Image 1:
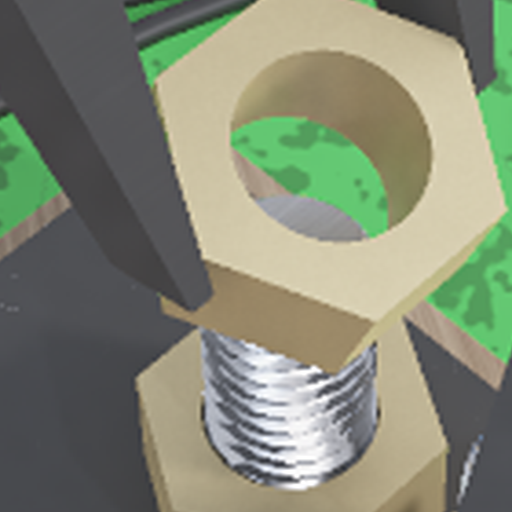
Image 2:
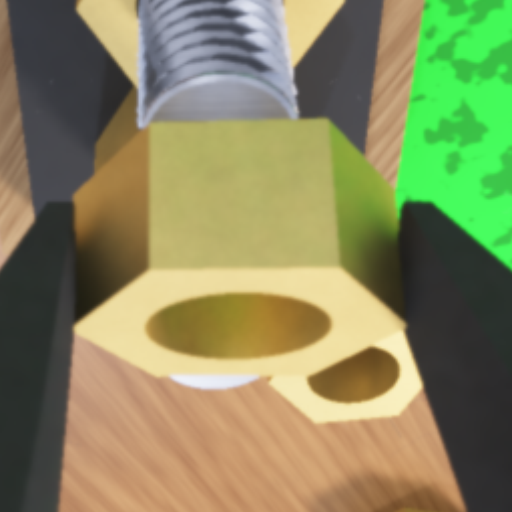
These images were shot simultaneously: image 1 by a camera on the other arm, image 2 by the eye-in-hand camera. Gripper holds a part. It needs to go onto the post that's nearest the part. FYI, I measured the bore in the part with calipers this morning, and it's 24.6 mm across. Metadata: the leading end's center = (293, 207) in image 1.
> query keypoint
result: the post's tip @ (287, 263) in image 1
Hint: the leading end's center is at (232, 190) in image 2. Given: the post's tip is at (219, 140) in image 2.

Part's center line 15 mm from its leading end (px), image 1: (321, 162)
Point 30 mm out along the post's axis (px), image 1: (283, 116)
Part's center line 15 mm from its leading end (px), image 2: (236, 290)
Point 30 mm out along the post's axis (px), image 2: (230, 293)
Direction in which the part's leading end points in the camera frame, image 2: [0.02, -0.90, 0.44]
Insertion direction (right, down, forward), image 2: [0.03, -0.69, 0.72]
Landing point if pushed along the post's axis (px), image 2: (228, 140)
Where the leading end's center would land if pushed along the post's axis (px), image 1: (294, 257)
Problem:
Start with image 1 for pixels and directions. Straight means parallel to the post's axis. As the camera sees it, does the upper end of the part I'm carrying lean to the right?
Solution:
Yes
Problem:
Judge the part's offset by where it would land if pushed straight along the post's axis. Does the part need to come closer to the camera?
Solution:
Yes.
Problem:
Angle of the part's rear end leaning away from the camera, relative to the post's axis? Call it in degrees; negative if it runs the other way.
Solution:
-15
